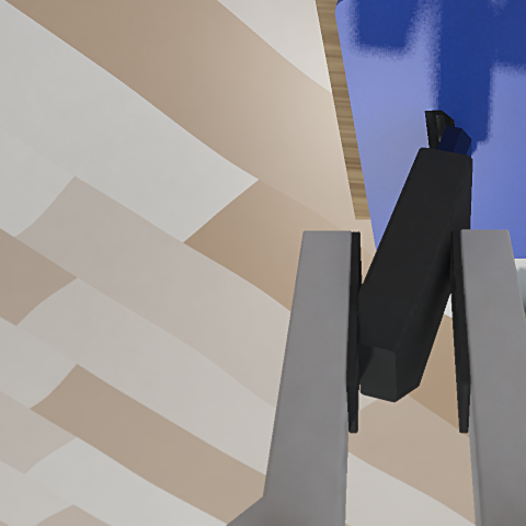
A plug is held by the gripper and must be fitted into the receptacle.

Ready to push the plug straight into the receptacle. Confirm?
No. Swing the plug's tail end 10 deg right and 3 deg closer to the camera, pivoting on its tip. Turn it 6 deg counterclockwise, as seen from its tail end. Shift the plug 3.2 mm left. Then guide it straight in.
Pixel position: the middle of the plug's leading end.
[458, 157]
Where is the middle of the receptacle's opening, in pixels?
[442, 142]
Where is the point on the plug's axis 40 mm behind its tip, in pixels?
[393, 331]
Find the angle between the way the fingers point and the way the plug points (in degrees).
17 deg
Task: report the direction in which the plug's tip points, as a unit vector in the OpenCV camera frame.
[0.31, -0.63, 0.71]
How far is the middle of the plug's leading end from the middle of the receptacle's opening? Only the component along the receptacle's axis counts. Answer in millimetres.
4.0 mm
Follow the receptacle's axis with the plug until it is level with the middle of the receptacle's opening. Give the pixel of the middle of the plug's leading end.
[460, 143]
